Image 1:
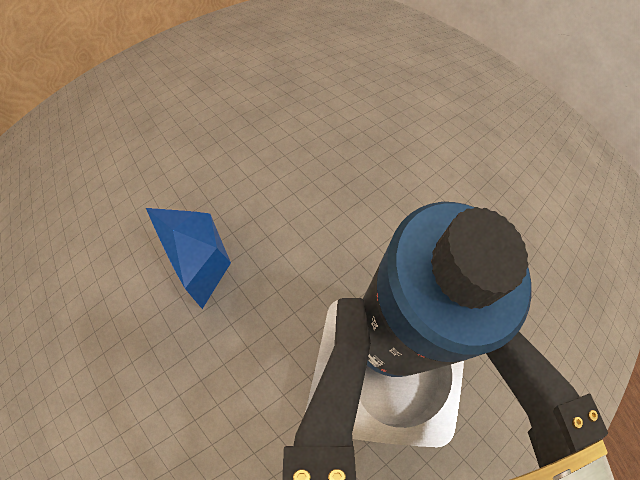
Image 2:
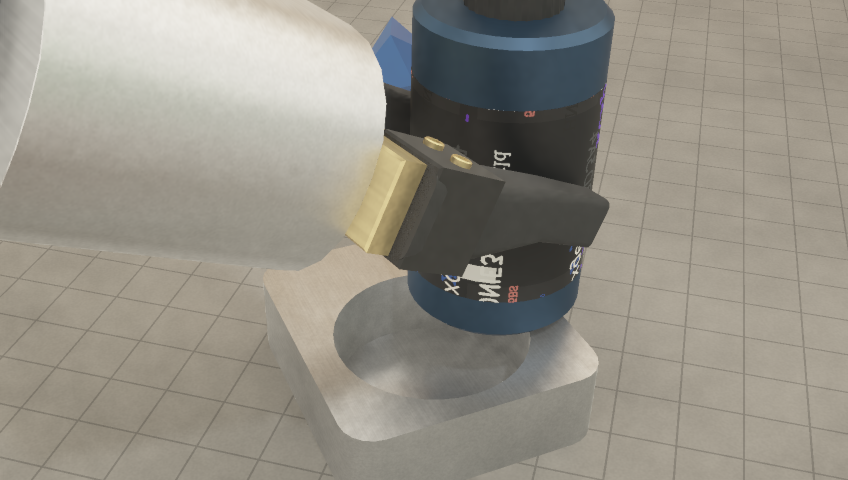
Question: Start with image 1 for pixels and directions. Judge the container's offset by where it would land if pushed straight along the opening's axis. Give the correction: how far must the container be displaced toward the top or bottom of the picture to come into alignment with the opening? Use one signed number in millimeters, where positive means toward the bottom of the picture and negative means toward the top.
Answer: +23.4 mm

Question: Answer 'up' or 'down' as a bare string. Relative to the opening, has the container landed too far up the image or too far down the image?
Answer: up

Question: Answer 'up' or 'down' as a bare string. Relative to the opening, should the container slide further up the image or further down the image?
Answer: down
